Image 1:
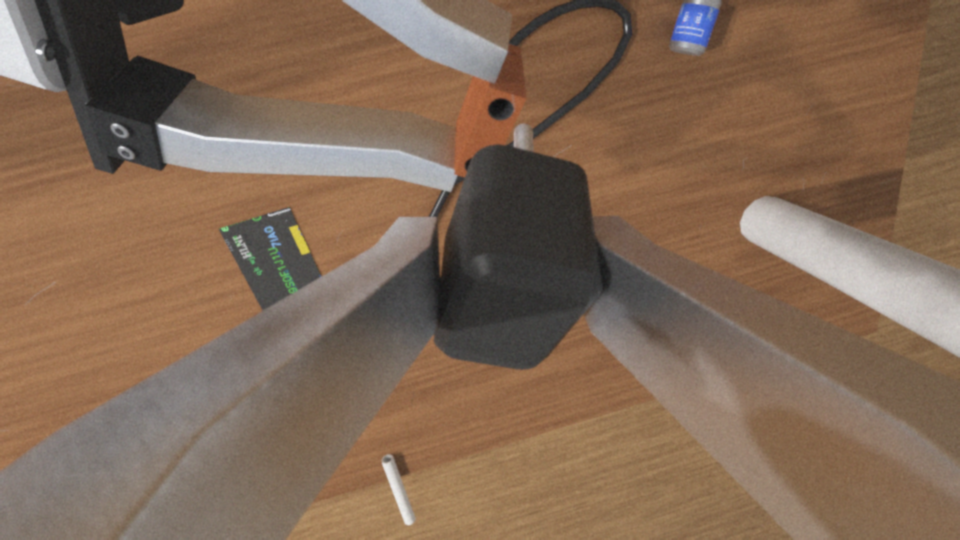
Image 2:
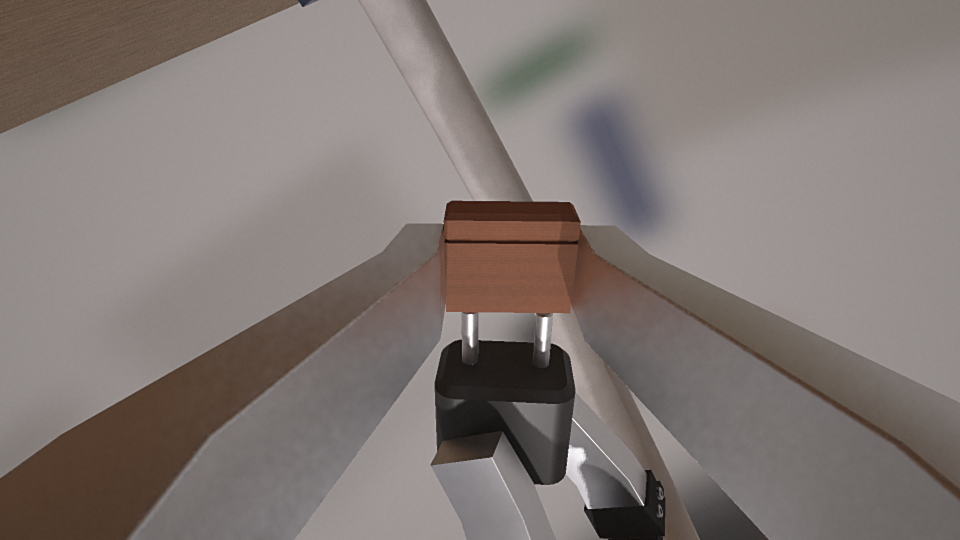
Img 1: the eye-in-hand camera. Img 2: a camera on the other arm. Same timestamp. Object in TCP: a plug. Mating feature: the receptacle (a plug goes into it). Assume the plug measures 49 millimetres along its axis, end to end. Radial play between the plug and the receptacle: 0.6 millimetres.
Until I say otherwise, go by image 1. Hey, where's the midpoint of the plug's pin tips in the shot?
(510, 160)
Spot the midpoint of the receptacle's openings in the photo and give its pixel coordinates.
(487, 139)
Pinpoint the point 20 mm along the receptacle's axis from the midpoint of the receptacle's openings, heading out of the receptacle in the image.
(489, 194)
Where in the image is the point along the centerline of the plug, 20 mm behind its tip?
(510, 217)
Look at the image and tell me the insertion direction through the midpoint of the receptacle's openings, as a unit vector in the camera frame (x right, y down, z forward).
[-0.01, -0.80, 0.60]
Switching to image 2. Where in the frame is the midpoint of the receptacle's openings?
(507, 301)
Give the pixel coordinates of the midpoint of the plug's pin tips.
(507, 310)
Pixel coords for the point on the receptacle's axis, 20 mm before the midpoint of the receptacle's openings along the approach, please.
(504, 367)
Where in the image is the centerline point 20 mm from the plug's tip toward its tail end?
(504, 373)
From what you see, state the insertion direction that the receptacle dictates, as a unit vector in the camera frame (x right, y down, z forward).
[0.01, -0.88, -0.48]
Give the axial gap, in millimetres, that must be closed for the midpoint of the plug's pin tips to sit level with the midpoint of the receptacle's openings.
6 mm
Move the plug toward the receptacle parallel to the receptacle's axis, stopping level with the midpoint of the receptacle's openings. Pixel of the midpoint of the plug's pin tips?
(508, 288)
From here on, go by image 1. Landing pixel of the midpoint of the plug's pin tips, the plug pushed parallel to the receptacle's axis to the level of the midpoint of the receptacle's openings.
(509, 143)
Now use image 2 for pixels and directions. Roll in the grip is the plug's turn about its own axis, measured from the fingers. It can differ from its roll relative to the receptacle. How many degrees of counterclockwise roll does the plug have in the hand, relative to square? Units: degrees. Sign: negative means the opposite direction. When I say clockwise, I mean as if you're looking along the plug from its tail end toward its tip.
-16
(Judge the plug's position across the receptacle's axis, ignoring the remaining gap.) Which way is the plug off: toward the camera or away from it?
Away from the camera, 6 mm.
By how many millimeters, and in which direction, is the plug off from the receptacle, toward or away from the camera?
6 mm away from the camera
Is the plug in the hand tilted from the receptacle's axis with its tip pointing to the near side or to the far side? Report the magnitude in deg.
3° to the far side
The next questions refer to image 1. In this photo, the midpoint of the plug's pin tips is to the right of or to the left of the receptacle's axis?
Right
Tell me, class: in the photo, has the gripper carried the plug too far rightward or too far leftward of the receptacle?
It has carried it too far rightward.
